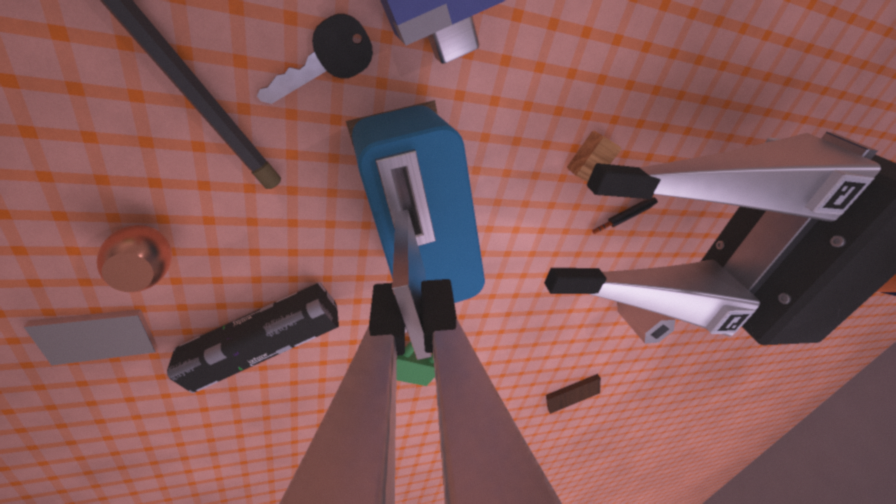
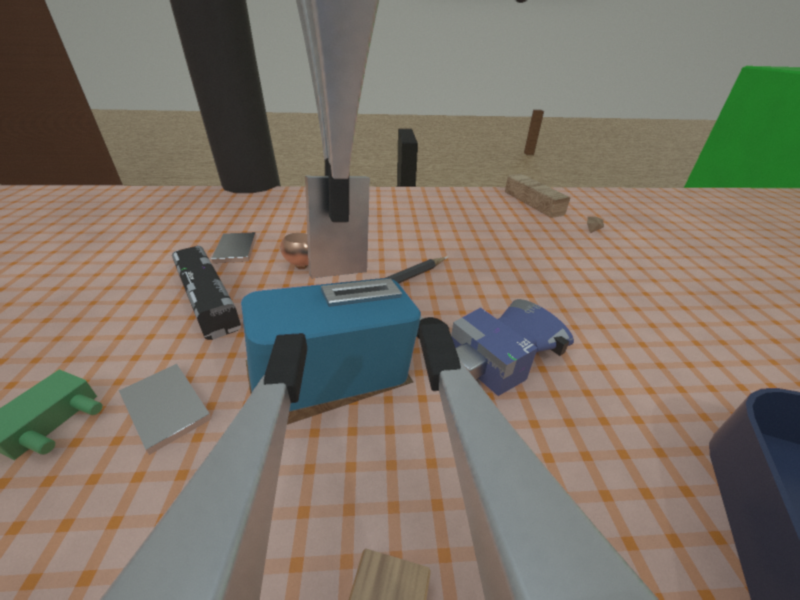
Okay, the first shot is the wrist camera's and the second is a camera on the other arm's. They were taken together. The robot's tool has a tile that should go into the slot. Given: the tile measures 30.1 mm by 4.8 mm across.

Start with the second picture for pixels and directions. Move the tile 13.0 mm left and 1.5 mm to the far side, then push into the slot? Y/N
No. That move goes the wrong way. Tilt the tile's back end 4 deg right and 9 deg to the near side, pivoting on its tip. Shift the tile 13.0 mm right and 1.5 mm to the far side. Then guide it straight in.
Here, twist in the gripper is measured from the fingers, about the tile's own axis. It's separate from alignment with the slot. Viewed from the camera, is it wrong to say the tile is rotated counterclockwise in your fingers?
No
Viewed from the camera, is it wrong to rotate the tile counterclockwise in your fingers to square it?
Yes
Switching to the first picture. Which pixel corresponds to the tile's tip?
(411, 242)
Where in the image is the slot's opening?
(408, 204)
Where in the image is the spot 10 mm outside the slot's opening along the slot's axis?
(412, 214)
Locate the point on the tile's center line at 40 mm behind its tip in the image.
(412, 306)
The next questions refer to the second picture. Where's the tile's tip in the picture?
(338, 273)
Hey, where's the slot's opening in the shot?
(362, 289)
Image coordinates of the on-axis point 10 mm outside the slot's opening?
(363, 273)
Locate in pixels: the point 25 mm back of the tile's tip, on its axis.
(338, 226)
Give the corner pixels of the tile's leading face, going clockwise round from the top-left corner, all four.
(308, 275), (363, 269), (367, 272), (311, 278)
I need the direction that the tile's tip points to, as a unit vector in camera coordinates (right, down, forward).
[-0.06, 0.91, 0.42]
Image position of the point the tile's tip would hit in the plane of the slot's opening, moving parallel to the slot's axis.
(337, 288)
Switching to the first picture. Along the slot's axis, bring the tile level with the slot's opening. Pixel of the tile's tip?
(407, 232)
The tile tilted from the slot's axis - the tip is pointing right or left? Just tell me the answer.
right
